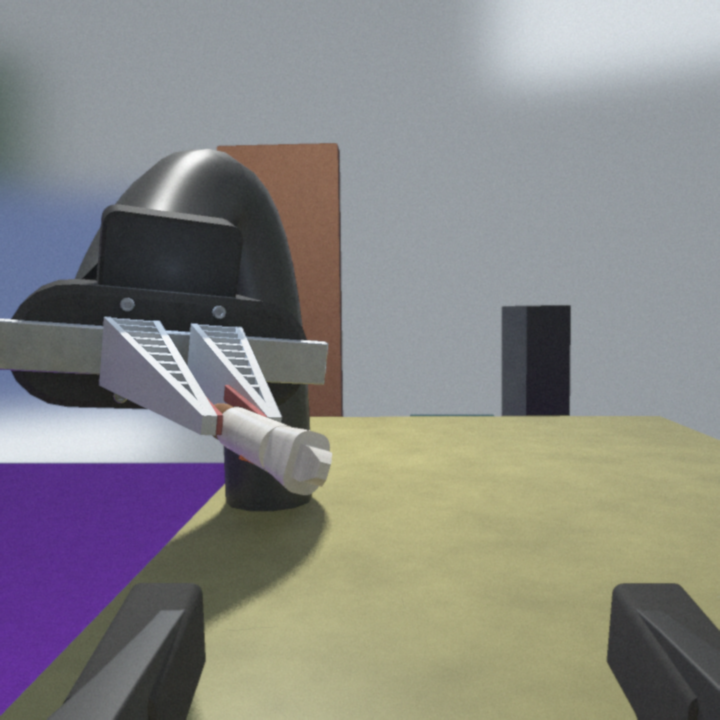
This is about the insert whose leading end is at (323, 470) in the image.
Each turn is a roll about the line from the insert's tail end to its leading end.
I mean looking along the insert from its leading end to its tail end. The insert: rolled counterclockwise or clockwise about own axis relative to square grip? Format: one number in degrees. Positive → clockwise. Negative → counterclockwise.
14
